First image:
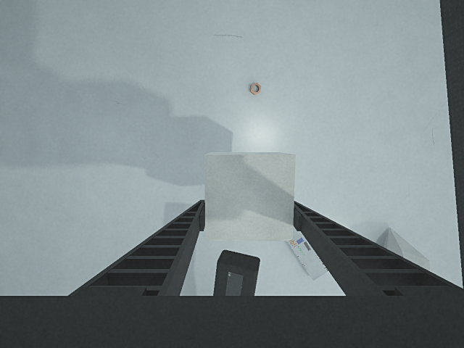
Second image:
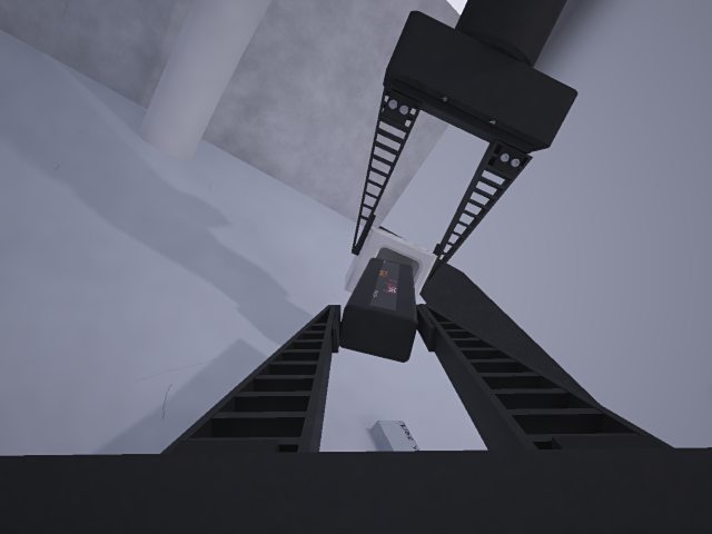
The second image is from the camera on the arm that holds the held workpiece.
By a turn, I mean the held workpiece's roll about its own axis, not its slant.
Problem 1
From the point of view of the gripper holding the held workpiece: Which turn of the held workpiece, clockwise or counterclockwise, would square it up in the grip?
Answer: counterclockwise
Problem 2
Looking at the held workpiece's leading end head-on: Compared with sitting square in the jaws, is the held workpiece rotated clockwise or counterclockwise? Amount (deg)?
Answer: 11.4° counterclockwise
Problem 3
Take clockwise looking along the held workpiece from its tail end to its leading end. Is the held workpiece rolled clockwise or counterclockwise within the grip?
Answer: clockwise
